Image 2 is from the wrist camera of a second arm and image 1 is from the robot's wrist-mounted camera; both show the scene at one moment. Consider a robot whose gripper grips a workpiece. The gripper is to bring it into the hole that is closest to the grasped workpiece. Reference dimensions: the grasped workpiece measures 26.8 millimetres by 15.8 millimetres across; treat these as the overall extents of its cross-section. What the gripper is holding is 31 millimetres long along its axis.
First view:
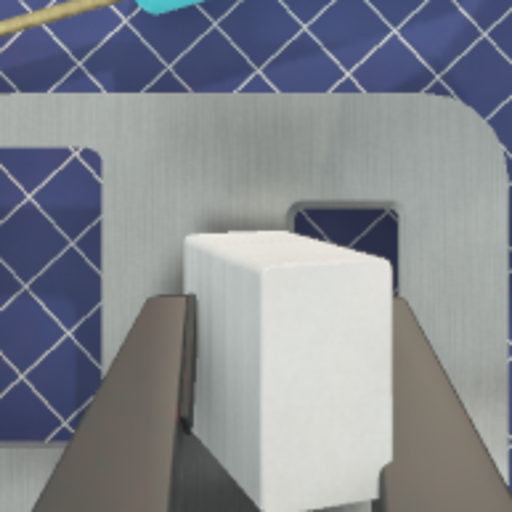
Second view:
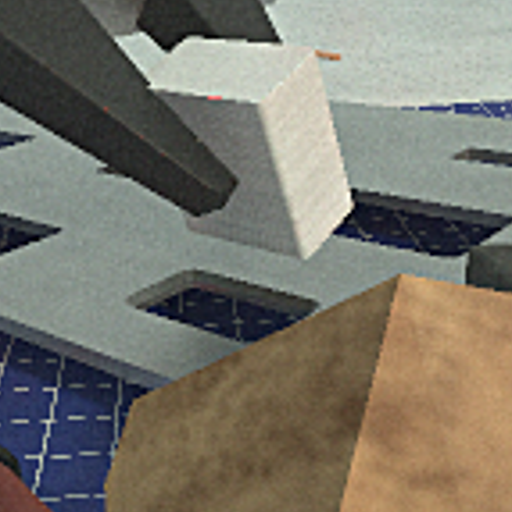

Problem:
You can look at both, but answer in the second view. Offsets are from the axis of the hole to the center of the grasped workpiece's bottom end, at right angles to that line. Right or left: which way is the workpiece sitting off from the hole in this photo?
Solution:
right

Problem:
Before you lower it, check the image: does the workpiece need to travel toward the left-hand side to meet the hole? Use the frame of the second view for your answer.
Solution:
Yes

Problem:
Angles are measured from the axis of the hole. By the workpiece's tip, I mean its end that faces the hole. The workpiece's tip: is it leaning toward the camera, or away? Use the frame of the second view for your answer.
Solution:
away

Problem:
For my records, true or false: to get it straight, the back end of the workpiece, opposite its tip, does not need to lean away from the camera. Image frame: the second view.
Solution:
False

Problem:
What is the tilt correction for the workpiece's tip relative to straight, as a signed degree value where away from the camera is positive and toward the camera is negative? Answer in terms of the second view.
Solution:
-17°

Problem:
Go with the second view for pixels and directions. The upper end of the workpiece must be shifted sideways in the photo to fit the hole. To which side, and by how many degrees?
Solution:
Right, 13°

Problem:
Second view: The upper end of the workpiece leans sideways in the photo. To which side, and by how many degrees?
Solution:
Left, 13°

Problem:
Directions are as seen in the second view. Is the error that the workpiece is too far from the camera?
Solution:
Yes

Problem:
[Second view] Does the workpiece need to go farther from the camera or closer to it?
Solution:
Closer to the camera, by 14.1 mm.
